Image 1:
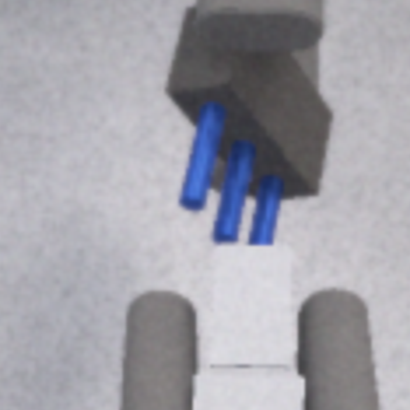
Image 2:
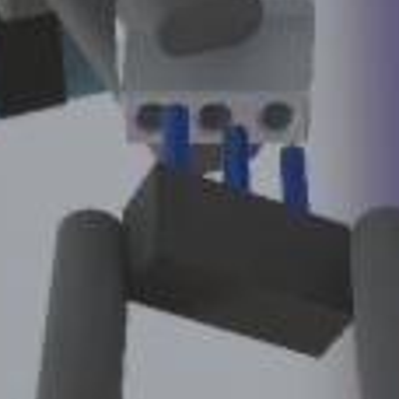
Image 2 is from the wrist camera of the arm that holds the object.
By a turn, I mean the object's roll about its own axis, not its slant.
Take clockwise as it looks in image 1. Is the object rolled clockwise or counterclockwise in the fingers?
counterclockwise
